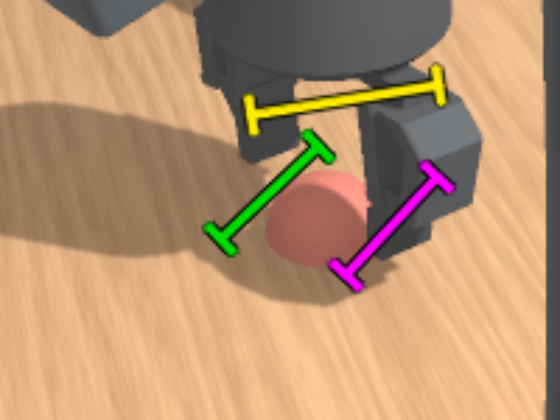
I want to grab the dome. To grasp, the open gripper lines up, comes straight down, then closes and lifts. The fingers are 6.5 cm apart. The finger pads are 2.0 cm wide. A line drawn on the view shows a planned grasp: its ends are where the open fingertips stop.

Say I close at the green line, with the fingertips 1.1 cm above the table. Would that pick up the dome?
No
